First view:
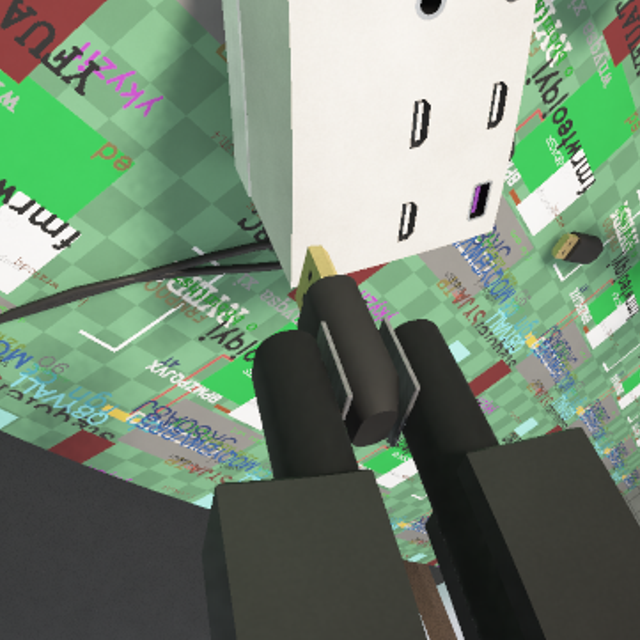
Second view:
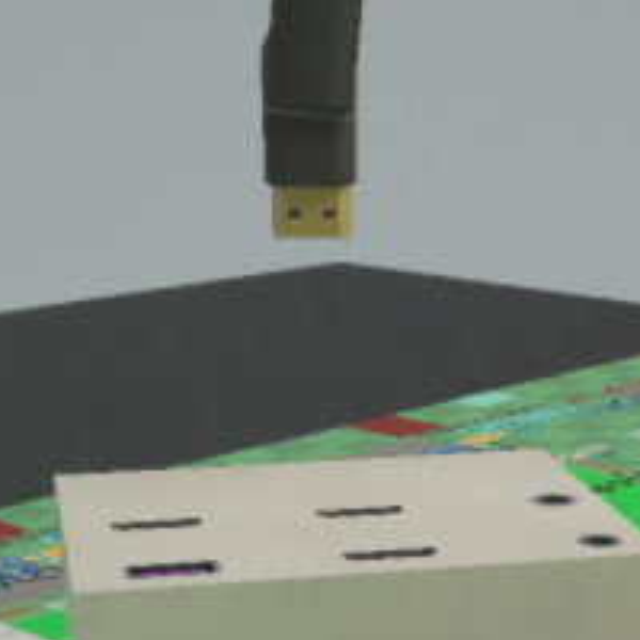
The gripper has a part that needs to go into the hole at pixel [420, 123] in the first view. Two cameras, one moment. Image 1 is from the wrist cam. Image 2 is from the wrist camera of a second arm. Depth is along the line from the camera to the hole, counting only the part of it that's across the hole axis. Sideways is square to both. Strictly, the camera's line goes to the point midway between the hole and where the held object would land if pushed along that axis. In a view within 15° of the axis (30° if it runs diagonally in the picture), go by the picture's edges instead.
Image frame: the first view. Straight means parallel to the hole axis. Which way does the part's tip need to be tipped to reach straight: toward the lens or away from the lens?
Toward the lens, by 2°.
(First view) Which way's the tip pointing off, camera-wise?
Away from the camera.
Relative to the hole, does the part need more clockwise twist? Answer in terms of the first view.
No.
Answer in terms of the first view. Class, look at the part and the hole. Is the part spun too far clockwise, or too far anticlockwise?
clockwise
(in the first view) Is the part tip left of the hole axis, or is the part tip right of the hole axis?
left
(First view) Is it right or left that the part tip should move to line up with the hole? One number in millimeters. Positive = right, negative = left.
+38
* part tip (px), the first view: (311, 271)
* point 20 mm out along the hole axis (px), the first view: (459, 169)
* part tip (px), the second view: (312, 237)
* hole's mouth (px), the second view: (360, 512)
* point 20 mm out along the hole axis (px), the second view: (358, 390)
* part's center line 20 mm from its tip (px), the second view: (309, 118)
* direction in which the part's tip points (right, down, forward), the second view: [0.00, 0.94, 0.35]
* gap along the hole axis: 38 mm
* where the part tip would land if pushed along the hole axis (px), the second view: (317, 449)
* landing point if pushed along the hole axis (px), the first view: (256, 158)
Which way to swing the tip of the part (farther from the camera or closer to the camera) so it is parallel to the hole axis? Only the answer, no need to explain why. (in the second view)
farther
